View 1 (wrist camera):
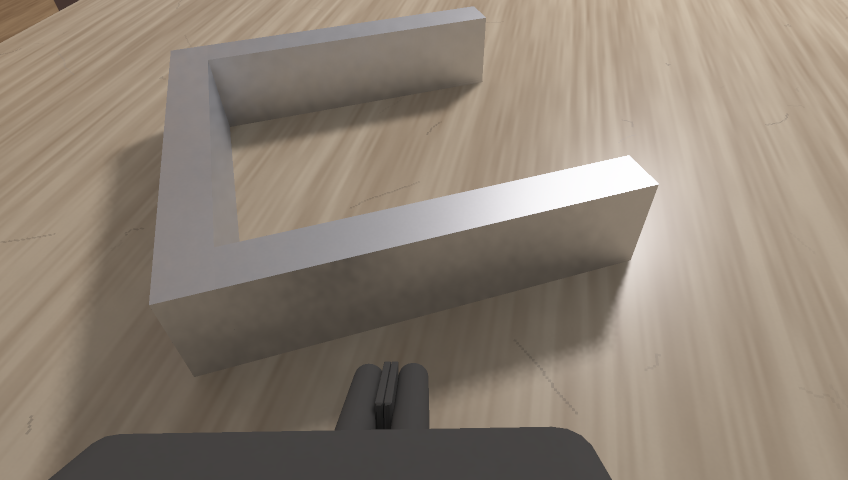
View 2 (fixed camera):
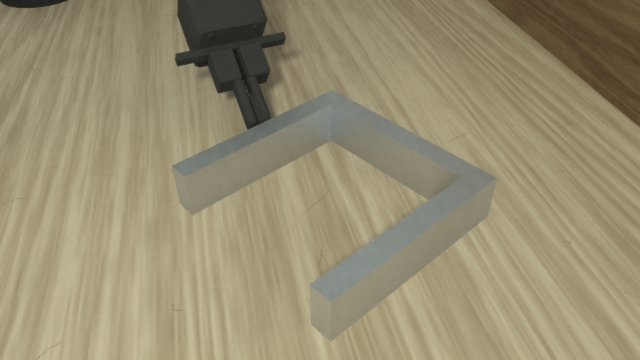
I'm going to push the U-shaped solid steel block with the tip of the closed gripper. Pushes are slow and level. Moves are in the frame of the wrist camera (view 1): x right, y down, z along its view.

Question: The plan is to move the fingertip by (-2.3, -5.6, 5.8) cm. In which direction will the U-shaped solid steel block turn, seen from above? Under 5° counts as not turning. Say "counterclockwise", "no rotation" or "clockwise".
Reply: no rotation

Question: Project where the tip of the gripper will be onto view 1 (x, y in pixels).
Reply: (336, 186)

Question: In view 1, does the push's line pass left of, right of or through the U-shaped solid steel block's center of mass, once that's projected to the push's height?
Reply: Through it

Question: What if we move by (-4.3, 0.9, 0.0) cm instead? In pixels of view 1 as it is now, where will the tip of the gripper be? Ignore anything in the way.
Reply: (216, 431)

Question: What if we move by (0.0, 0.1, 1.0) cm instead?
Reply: (394, 386)

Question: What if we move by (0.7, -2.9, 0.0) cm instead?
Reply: (420, 274)

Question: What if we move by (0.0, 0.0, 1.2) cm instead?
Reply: (395, 380)
